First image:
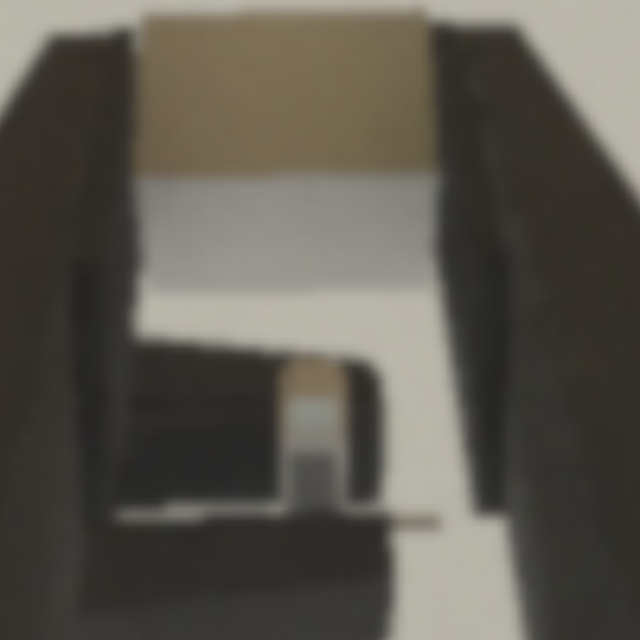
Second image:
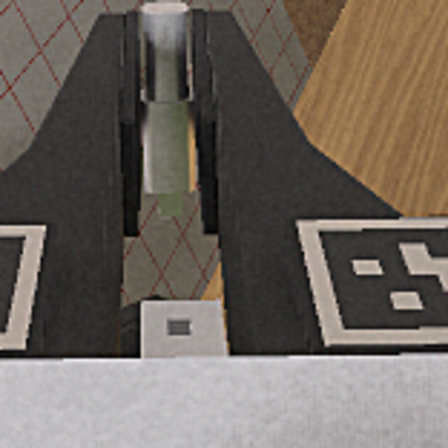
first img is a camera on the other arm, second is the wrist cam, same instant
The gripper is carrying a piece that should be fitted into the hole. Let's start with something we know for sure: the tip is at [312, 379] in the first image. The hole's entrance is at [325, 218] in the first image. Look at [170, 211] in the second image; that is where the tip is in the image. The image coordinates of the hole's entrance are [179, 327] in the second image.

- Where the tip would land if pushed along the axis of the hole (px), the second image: [172, 331]
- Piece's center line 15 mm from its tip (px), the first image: [313, 462]
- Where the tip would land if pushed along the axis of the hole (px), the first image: [310, 232]
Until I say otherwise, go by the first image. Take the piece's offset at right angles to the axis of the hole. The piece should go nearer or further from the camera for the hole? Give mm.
Further, 1.2 mm.
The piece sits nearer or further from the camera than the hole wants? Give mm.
Nearer, 1.2 mm.
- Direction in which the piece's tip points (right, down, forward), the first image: [-0.02, -0.65, -0.76]
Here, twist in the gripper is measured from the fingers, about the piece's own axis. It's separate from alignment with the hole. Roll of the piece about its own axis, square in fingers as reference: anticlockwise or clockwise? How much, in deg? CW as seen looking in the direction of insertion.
Hard to tell from this view: somewhere between 16° clockwise and 14° anticlockwise. A closer look or another angle would help.
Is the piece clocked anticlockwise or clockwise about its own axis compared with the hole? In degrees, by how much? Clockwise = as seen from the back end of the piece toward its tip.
Hard to tell from this view: somewhere between 14° clockwise and 16° anticlockwise. I'd look again from closer, or from another side.
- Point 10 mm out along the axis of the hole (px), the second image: [178, 276]
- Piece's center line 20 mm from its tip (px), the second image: [167, 98]
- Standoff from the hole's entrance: 22.9 mm
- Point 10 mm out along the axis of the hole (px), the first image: [325, 286]
